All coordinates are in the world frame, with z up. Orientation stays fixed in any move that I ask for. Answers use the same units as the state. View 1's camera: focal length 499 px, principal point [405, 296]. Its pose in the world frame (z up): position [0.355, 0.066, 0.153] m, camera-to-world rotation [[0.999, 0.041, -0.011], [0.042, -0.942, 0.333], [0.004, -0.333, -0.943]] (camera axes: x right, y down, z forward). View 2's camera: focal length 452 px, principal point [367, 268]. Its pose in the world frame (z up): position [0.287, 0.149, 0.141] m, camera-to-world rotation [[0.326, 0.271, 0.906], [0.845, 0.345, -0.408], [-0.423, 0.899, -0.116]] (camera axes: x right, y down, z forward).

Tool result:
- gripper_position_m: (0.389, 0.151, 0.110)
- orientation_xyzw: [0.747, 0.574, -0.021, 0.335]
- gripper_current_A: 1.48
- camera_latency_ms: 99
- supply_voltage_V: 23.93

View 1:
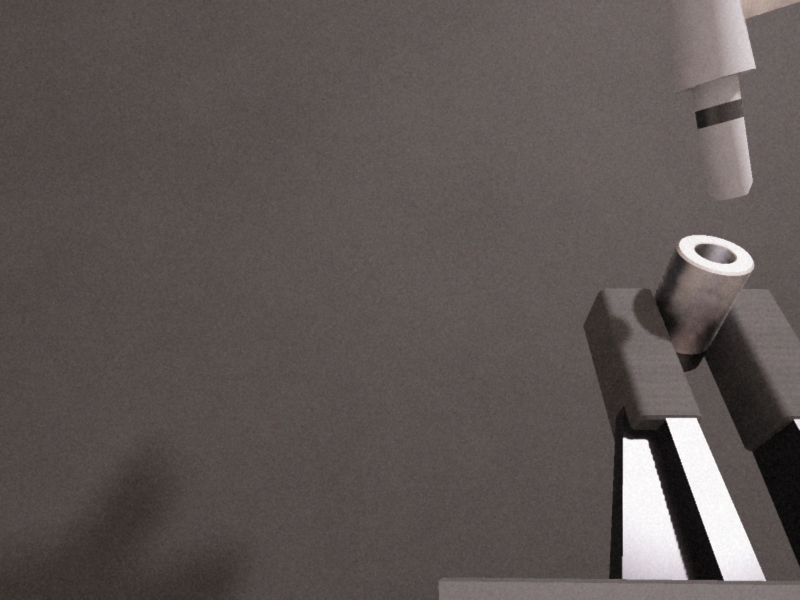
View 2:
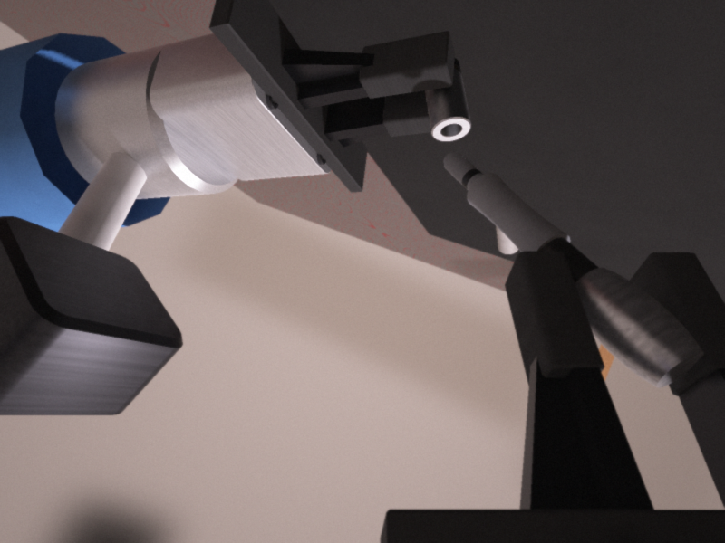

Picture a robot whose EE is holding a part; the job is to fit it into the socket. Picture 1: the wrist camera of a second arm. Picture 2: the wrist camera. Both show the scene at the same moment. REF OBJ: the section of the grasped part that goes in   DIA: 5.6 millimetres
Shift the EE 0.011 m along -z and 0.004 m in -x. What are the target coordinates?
(0.385, 0.151, 0.099)
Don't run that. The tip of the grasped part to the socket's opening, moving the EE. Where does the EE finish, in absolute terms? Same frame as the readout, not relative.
(0.392, 0.147, 0.100)
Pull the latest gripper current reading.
1.48 A
